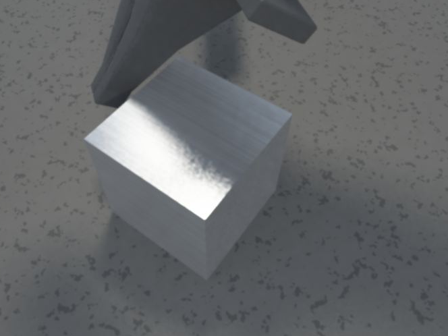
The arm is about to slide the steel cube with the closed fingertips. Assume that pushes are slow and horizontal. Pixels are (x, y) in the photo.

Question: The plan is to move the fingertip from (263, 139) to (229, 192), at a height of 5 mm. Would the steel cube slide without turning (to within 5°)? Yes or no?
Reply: No
